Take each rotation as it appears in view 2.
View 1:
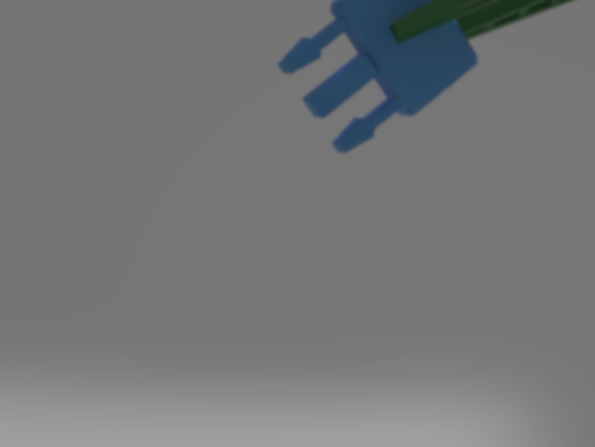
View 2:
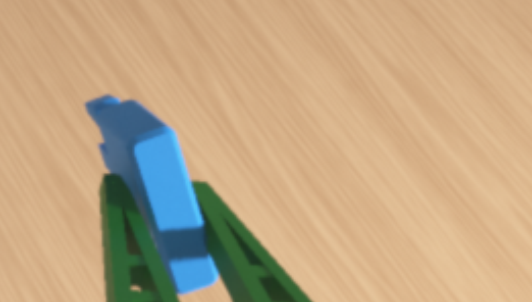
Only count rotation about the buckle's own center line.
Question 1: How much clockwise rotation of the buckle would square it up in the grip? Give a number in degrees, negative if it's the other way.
+26
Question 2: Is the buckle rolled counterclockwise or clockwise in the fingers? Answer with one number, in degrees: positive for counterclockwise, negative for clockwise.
+26
